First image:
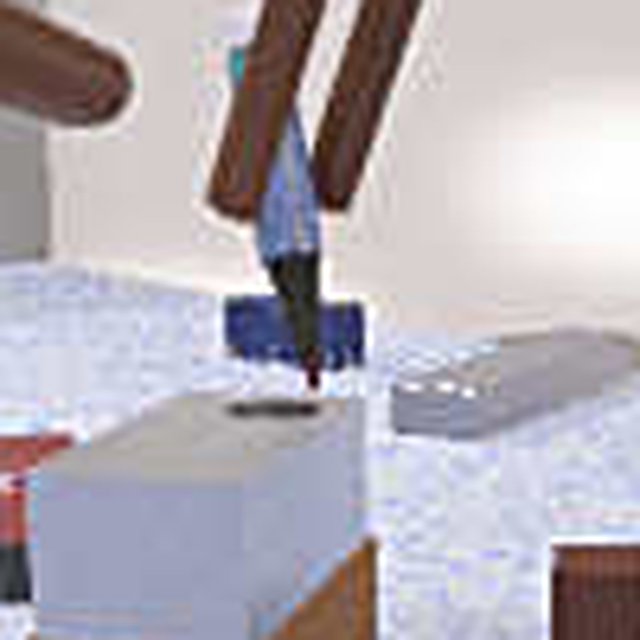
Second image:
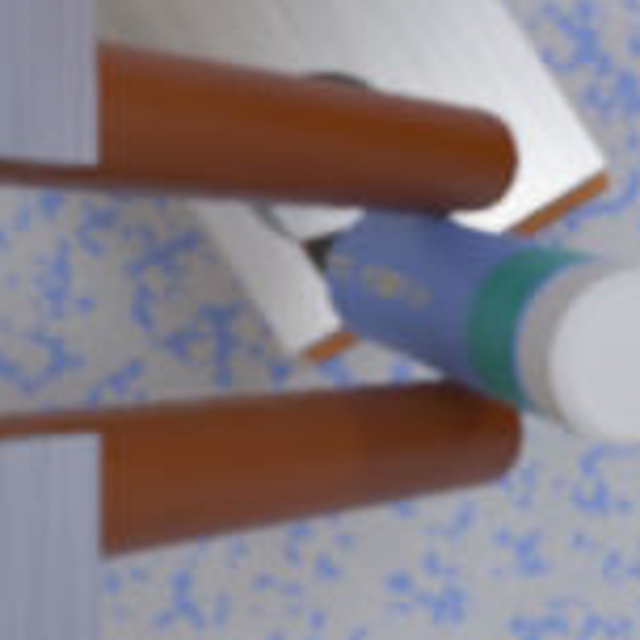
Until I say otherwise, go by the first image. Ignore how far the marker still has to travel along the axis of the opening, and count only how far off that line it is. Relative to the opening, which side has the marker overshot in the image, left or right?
Right

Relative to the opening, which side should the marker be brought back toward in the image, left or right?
Left

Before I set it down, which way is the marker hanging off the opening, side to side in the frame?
Right

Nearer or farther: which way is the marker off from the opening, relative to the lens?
Farther

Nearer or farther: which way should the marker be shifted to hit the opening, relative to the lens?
Nearer

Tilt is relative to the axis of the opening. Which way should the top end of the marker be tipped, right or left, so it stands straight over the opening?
It should be tipped right.

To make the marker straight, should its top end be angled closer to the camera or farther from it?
It should be angled closer to the camera.

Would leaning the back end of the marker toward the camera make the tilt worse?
No

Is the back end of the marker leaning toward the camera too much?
No
